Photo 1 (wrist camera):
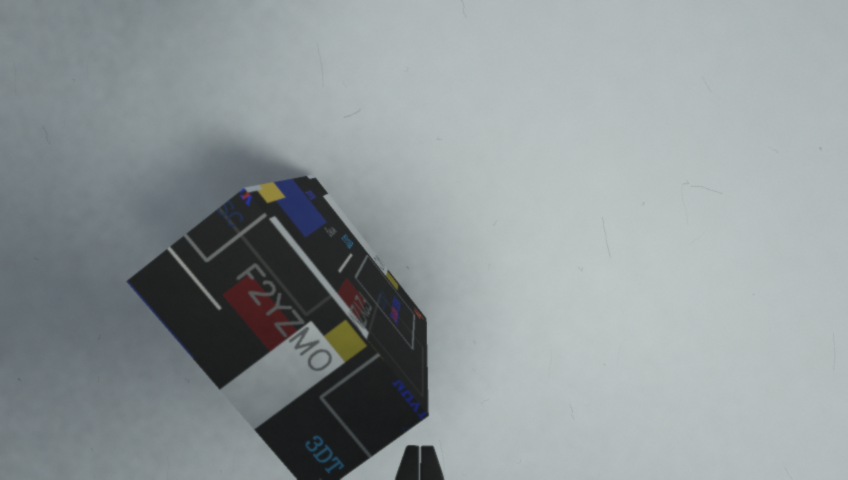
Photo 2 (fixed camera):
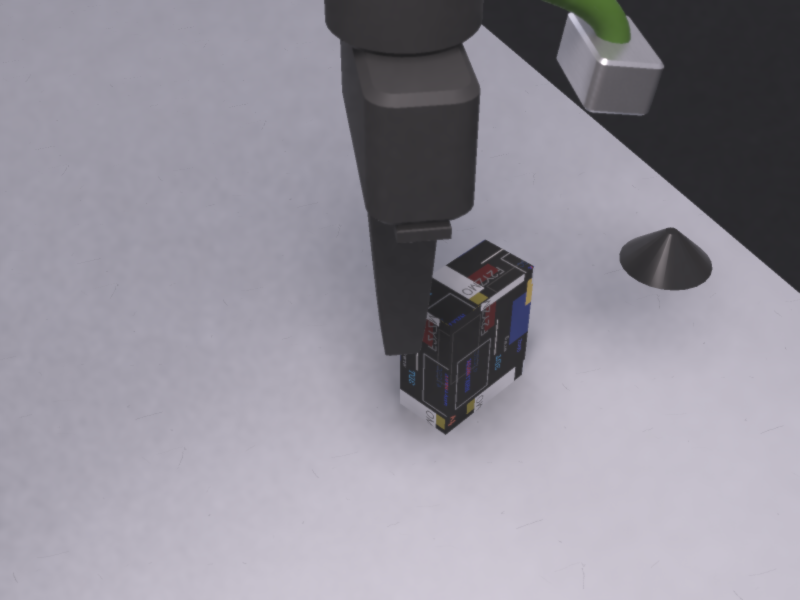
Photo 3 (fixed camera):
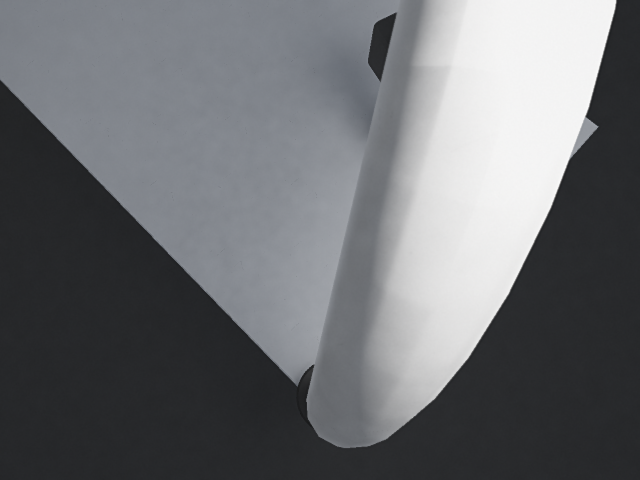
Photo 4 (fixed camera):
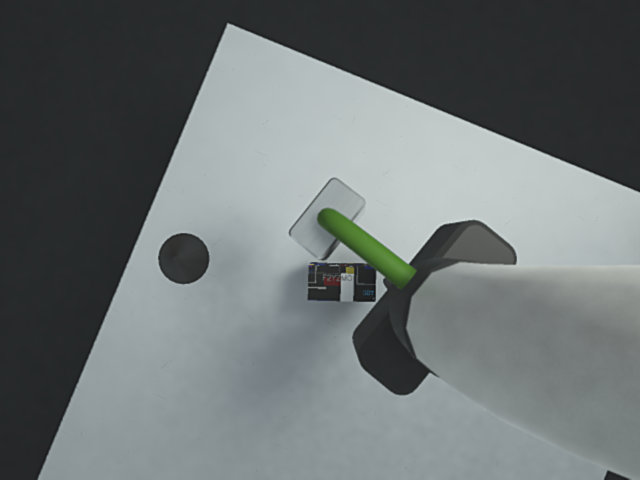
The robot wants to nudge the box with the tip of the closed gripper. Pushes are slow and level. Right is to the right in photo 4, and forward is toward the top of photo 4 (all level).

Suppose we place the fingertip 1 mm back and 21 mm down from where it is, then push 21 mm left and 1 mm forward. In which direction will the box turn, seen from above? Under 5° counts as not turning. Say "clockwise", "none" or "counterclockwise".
none
